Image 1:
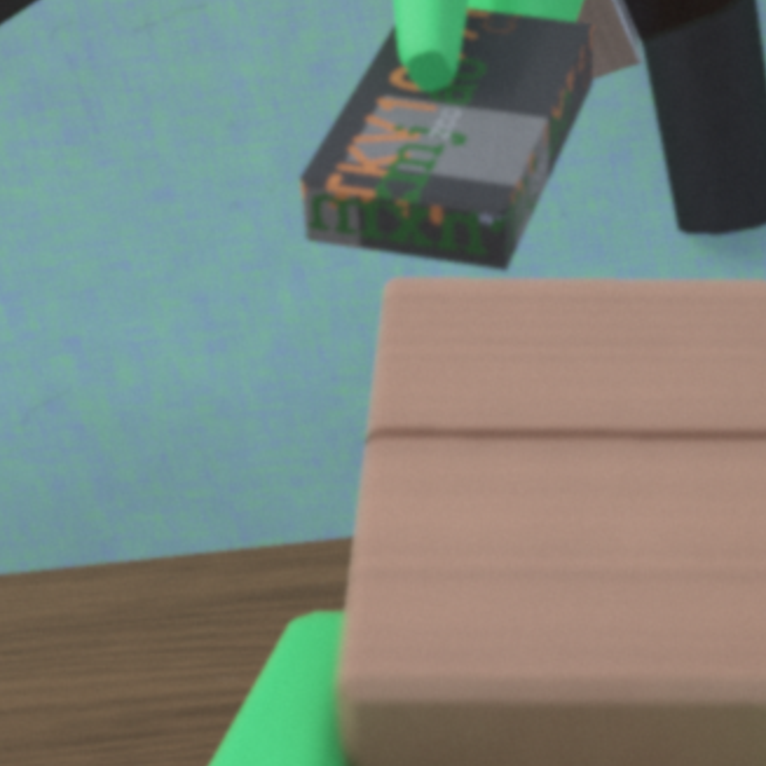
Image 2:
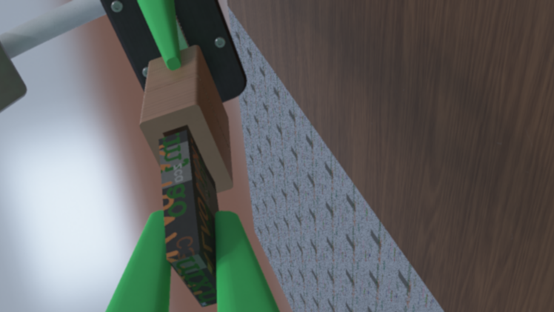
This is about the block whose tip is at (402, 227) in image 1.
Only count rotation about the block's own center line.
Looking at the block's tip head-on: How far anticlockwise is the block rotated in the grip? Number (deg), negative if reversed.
-21
